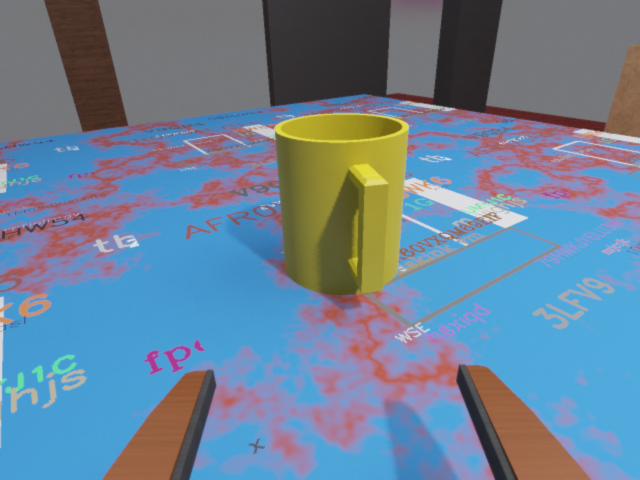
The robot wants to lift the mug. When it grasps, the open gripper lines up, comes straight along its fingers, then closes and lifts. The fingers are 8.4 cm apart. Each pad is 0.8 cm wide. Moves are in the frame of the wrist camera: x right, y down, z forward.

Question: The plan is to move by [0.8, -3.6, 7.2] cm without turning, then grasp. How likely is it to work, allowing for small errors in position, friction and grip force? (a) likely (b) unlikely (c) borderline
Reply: c

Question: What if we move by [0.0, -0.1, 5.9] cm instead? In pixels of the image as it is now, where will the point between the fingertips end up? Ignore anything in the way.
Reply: [331, 332]

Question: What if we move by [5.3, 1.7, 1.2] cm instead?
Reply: [473, 408]

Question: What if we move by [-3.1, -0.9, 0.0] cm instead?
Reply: [245, 348]

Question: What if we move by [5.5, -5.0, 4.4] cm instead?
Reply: [451, 232]

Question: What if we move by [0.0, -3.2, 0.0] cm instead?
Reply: [335, 283]

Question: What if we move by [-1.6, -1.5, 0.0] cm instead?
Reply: [289, 331]

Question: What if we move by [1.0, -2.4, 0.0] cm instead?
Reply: [365, 304]
